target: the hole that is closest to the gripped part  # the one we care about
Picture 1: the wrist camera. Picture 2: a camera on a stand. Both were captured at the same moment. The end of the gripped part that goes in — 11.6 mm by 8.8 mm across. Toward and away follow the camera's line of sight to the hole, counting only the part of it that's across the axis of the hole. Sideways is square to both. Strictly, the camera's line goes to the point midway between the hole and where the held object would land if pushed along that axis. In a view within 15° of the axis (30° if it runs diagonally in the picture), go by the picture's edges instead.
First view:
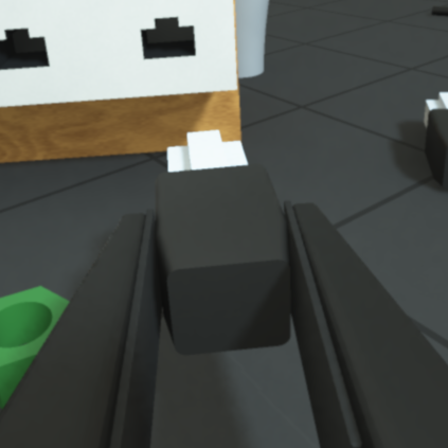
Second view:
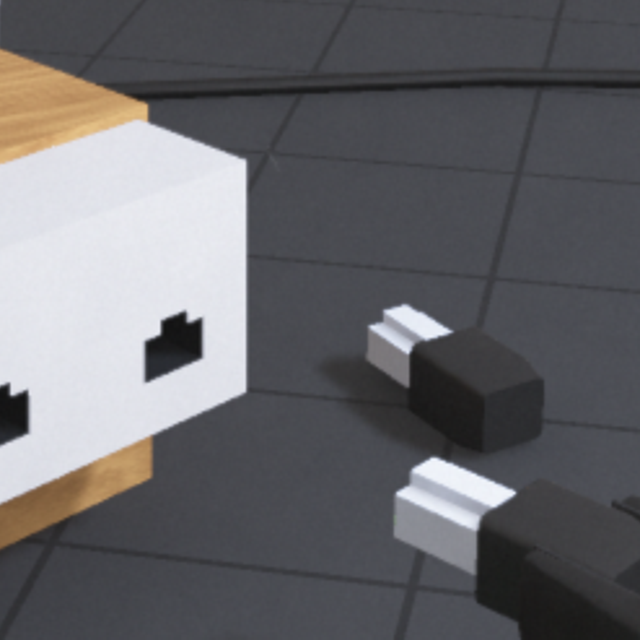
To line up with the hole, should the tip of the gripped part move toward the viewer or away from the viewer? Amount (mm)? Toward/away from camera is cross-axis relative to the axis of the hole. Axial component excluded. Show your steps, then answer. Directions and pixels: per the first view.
The first view: tip at (205, 162), hole at (168, 42)
The second view: tip at (419, 498), hole at (174, 349)
Let g be the gap along the axis, d the offset away from the first view's camera, and s the offset to the right in the first view
s ≈ 7.4 mm
In the first view it looks 18.2 mm out along the axis: 0.25 g + 0.96 d - 0.11 s = 18.2
In the second view it looks 39.4 mm out along the axis: 0.75 g + 0.34 d + 0.57 s = 39.4
Solving: g = 43.0 mm, d = 8.6 mm
=> 8.6 mm toward
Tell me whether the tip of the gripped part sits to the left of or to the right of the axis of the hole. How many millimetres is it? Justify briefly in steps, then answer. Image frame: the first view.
Tip at (205, 162), hole at (168, 42)
Gap along the axis ≈ 43.1 mm
Pushed straight in, it lands at (200, 80)
Its miss has a component of 32.4 px to the right
Scale that way ≈ 4.39 px/mm
Offset = 32.4 / 4.39 = 7.4 mm
=> 7.4 mm right
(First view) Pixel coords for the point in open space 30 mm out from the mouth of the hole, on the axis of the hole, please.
(163, 84)
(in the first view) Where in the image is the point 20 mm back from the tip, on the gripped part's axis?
(216, 229)
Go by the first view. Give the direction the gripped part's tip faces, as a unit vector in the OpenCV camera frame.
[-0.06, -0.39, 0.92]
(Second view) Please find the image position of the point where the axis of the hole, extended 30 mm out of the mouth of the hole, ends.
(319, 420)
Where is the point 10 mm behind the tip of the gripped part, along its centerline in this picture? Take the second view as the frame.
(478, 525)
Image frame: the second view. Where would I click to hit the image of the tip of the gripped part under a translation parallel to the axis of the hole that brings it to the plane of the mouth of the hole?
(205, 392)
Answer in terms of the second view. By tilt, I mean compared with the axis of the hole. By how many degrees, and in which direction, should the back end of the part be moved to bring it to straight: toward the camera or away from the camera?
2°, toward the camera
